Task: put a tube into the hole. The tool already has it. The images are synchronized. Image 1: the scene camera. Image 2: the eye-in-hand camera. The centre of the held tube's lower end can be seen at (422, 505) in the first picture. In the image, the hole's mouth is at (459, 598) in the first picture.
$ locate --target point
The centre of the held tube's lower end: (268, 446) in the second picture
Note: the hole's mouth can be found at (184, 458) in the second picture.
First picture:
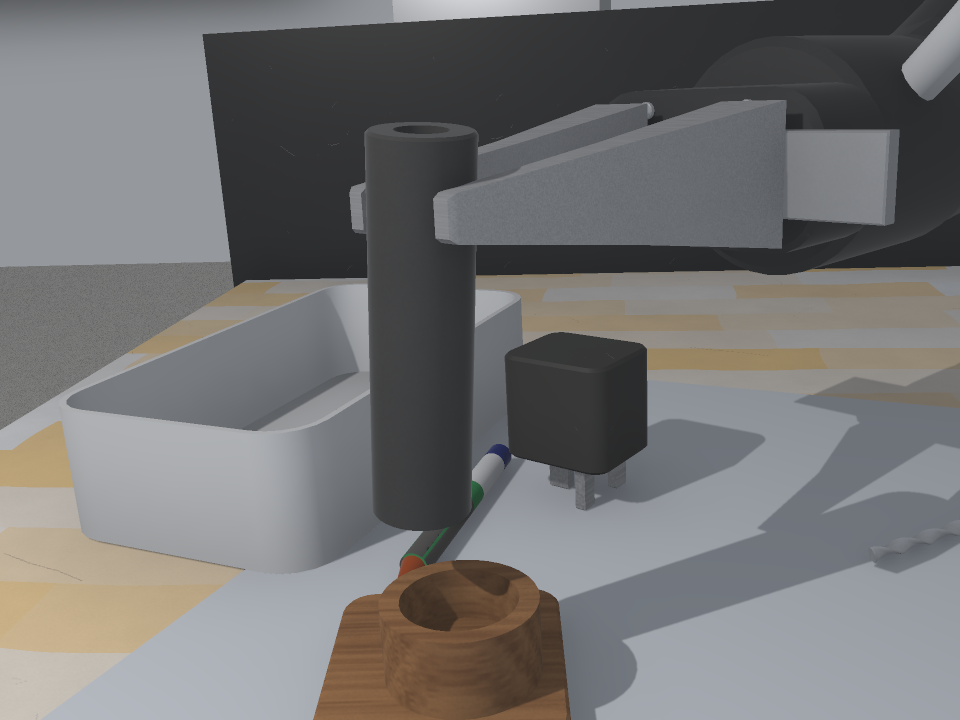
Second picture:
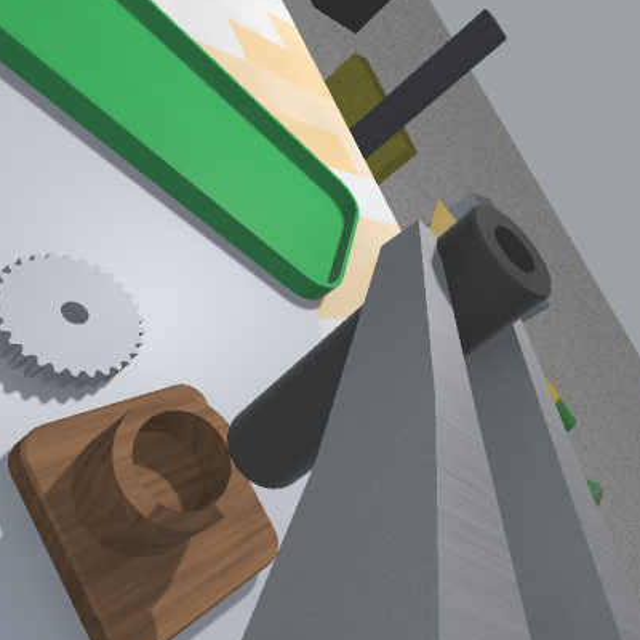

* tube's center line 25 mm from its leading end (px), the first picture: (421, 413)
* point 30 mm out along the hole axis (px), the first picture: (451, 485)
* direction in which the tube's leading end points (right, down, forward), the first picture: [-0.02, 0.93, 0.36]
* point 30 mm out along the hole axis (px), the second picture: (252, 412)
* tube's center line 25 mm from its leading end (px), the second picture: (322, 403)
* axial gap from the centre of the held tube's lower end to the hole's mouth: 20.9 mm
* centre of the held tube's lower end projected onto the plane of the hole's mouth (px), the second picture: (222, 476)
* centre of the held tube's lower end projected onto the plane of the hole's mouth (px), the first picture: (427, 581)
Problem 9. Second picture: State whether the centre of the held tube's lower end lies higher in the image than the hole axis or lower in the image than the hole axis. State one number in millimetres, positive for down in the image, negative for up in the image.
9.9
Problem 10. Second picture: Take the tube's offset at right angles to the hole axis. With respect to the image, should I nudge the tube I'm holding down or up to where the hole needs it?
up
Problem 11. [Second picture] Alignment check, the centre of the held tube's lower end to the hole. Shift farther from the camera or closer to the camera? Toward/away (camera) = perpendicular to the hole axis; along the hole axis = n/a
closer
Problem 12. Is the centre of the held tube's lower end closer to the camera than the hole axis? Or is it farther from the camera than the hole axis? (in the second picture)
farther
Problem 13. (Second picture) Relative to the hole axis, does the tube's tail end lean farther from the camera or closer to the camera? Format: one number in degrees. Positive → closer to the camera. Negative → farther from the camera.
4
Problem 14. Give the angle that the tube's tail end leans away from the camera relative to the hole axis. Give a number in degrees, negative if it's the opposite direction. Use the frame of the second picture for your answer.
-4
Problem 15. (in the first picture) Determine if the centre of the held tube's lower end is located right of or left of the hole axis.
left
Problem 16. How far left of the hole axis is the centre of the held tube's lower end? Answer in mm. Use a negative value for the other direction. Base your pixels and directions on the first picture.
7.4
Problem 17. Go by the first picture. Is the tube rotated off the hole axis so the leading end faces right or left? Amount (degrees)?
4° left
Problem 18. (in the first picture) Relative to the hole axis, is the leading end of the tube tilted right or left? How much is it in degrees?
4° left
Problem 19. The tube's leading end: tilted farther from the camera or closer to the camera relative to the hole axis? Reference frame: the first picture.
farther
